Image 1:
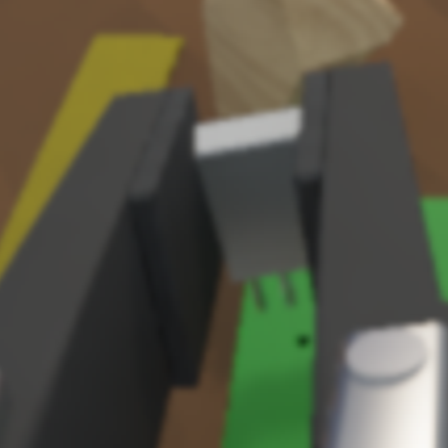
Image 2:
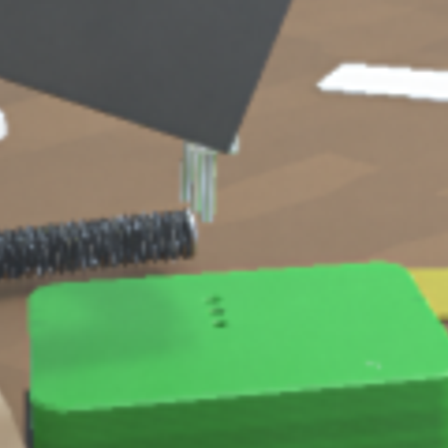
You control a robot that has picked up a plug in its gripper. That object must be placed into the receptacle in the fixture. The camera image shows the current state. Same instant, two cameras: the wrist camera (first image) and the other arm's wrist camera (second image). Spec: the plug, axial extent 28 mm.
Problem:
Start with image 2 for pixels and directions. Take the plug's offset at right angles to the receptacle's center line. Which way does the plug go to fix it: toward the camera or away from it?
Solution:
Toward the camera, 2.9 mm.

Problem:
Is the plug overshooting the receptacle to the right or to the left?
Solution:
left

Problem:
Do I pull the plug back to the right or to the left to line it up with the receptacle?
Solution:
right

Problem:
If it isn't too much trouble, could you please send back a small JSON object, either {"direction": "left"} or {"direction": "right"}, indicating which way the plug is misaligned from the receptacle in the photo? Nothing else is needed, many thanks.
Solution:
{"direction": "left"}
